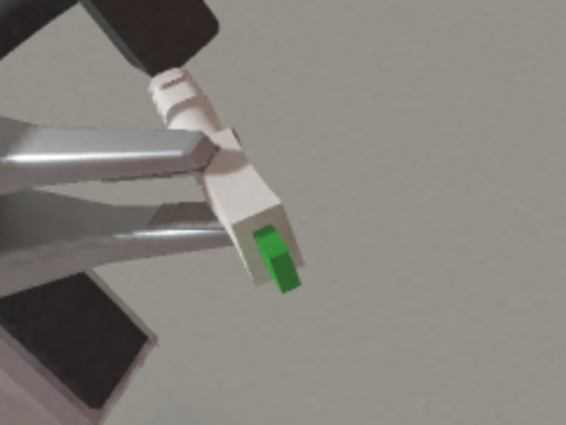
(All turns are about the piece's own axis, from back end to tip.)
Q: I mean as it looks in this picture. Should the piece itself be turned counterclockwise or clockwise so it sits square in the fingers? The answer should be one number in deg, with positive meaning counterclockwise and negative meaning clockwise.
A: 16

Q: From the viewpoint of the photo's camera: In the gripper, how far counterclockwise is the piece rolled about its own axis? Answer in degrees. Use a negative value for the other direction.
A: -16

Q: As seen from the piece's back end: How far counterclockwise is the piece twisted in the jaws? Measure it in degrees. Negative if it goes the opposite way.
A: 16

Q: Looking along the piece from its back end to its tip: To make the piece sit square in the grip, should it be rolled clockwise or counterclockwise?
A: Clockwise

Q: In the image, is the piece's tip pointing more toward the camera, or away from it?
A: Toward
